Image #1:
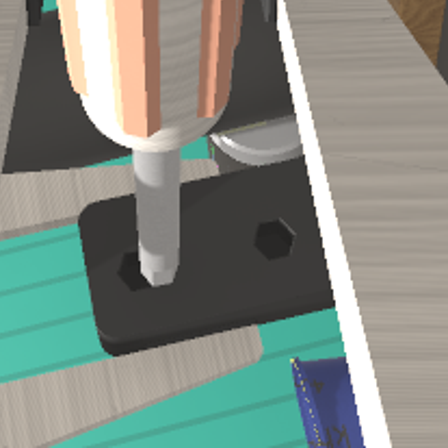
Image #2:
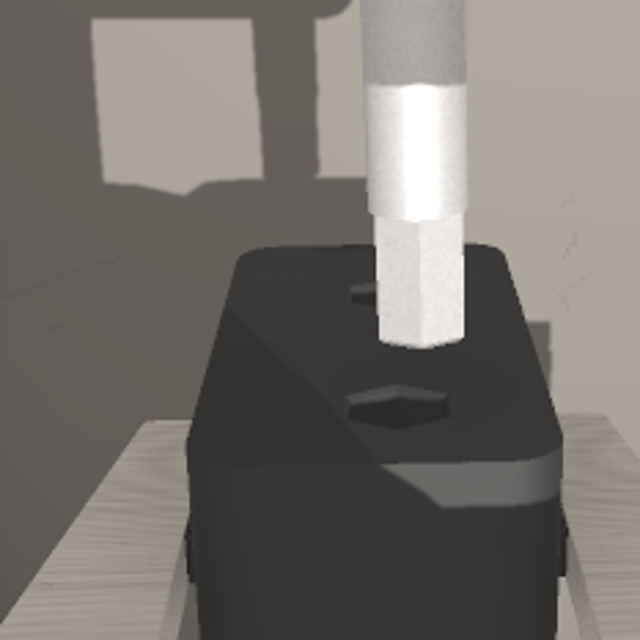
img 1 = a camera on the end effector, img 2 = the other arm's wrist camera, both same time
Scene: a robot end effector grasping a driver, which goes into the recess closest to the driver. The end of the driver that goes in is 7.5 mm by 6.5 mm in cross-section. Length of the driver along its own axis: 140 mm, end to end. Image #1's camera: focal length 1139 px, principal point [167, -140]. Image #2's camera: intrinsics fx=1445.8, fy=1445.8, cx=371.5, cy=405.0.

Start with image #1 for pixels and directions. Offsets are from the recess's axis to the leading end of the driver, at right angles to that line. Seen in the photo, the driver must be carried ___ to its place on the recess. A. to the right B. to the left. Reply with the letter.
B

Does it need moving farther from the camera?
Yes.
